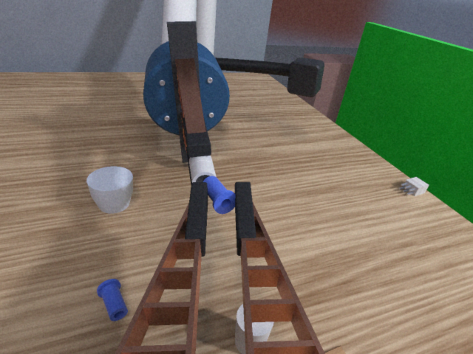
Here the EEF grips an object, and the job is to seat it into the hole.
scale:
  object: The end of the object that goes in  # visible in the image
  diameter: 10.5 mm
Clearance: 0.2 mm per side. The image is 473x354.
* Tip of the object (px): (210, 183)
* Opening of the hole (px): (204, 182)
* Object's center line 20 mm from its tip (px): (224, 201)
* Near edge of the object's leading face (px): (208, 176)
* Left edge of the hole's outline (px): (195, 184)
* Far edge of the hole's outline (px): (206, 189)
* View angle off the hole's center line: 38°
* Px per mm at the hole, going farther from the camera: 1.3
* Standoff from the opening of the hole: 1.6 mm
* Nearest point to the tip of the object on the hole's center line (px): (205, 183)
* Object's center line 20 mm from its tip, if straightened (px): (215, 205)
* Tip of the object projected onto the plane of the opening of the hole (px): (210, 182)
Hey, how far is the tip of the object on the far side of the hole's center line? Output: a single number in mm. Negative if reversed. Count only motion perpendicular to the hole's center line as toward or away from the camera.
+0.7
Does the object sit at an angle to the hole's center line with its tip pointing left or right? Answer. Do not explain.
Left
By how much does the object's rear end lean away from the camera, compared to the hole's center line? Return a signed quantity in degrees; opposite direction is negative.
-2
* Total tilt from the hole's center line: 16°
